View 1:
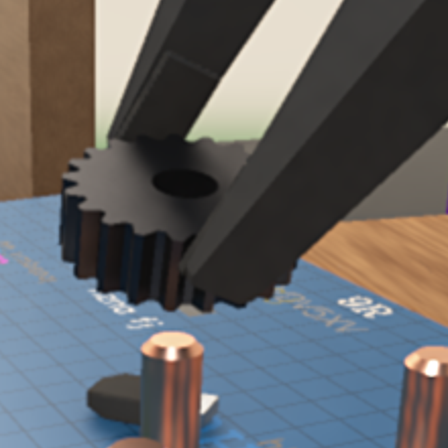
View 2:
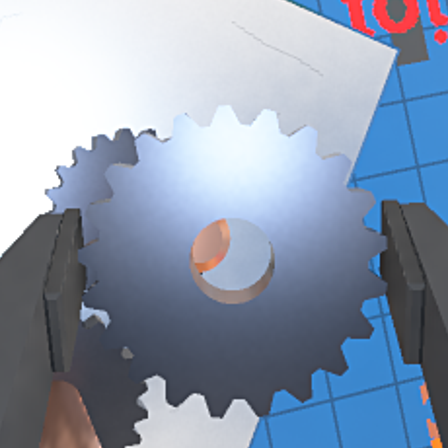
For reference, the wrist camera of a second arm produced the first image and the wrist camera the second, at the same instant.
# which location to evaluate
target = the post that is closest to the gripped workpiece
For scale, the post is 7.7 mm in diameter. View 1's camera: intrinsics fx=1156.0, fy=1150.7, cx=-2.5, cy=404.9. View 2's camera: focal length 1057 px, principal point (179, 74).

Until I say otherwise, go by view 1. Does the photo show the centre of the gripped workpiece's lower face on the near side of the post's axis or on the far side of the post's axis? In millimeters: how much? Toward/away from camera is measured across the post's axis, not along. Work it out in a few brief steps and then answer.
Leading end at (176, 250), post at (172, 339)
Gap along the axis ≈ 11.1 mm
Pushed straight on, it lands at (174, 336)
Its miss has a component of 3.5 px to the far side
Scale that way ≈ 2.83 px/mm
Offset = 3.5 / 2.83 = 1.2 mm
Answer: far side, 1.2 mm
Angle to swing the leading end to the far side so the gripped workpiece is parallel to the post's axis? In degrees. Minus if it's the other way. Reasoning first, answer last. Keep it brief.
If it were straight, the gripped workpiece would be seen about 74° from end-on
It's seen about 62° from end-on
Its tail end leans 74 - 62 = 12° to the near side, so its leading end points to the far side
Answer: -12
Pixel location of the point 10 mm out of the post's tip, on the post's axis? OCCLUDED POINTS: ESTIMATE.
(174, 262)
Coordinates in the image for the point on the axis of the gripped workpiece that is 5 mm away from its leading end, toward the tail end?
(181, 213)
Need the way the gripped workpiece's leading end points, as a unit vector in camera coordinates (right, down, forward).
[-0.02, 0.80, 0.60]
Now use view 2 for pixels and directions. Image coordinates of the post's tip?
(199, 238)
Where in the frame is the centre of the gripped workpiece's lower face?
(231, 250)
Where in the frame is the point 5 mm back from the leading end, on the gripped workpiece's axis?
(231, 256)
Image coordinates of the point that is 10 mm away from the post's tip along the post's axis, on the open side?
(218, 245)
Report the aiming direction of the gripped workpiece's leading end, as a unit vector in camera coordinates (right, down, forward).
[0.05, 0.07, 1.00]
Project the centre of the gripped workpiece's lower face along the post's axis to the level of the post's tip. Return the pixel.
(209, 243)
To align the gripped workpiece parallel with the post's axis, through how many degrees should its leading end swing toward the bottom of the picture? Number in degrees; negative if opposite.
1
